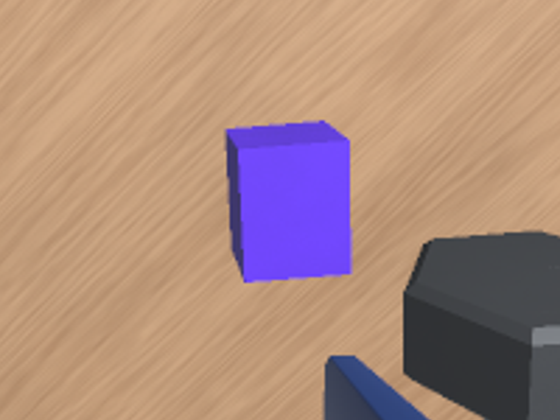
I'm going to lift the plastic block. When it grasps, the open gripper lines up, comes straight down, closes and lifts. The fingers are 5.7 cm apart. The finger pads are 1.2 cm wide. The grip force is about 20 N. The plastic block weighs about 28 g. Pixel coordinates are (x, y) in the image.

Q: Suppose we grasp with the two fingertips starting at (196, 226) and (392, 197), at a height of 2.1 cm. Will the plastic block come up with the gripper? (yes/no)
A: yes
